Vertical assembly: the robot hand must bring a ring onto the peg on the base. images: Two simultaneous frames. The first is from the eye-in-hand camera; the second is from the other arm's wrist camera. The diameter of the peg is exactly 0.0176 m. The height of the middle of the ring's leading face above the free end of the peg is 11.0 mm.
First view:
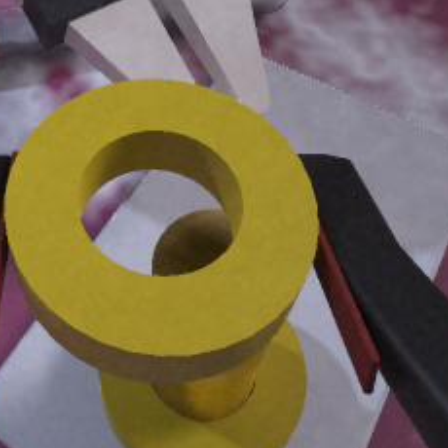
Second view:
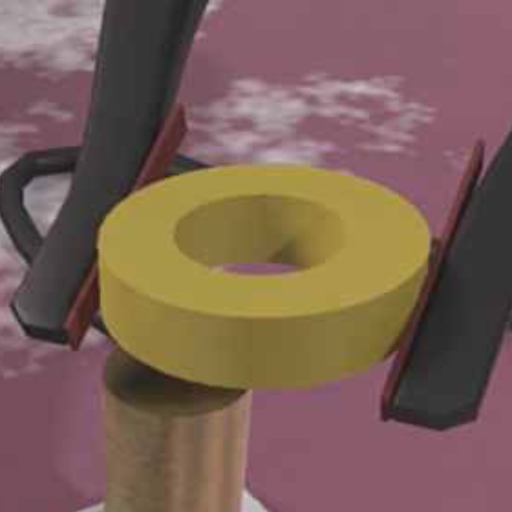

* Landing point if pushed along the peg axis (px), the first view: x=153, y=276
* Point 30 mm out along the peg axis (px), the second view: x=185, y=124
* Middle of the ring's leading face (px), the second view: x=257, y=302
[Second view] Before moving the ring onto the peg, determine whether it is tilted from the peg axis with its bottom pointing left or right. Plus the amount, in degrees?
Right, 2°
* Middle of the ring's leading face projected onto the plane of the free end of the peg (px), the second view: x=250, y=385
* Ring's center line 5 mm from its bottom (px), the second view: x=259, y=261
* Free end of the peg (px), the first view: x=220, y=269
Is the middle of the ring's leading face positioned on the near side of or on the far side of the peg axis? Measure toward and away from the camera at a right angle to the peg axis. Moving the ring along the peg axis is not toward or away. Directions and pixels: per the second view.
Near side
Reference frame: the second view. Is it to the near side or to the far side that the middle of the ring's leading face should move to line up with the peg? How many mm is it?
Far side, 2 mm
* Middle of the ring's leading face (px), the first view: x=155, y=234
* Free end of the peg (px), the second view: x=177, y=371
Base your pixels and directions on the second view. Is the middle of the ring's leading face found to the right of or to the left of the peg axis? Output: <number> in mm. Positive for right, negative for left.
8
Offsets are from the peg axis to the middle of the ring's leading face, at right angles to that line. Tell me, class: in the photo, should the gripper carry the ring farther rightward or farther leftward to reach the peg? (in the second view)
It should carry it farther leftward.
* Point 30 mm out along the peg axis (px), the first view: x=248, y=131
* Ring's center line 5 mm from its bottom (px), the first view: x=157, y=213
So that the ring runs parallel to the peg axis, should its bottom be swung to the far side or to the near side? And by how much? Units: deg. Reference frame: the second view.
Far side, 1°
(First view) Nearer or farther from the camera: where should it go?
farther
